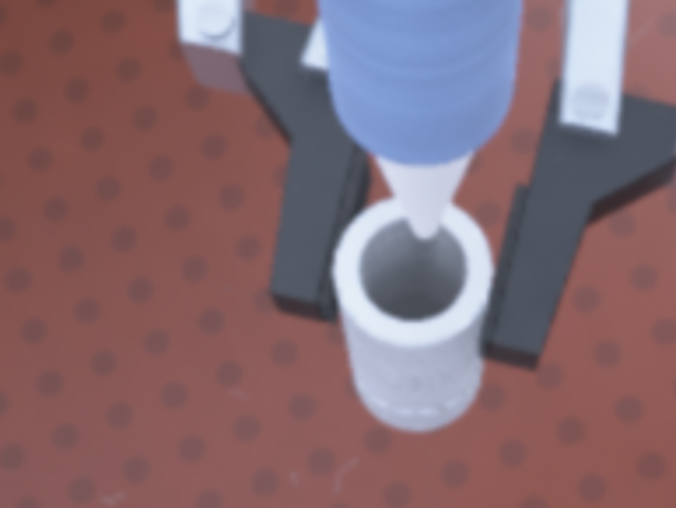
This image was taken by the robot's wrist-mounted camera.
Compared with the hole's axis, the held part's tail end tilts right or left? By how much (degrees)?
0.0°
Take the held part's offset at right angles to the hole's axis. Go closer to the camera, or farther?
Farther.
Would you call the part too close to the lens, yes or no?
Yes
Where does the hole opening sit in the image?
(413, 269)
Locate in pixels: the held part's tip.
(425, 226)
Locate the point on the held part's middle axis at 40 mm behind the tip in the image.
(421, 37)
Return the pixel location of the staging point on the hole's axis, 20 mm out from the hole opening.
(410, 207)
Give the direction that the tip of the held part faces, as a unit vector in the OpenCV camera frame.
[0.02, 0.17, 0.98]
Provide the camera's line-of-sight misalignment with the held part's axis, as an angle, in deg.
20.0°
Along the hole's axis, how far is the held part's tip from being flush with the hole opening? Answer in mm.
30.2 mm
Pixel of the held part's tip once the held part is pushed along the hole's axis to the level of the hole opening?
(426, 316)
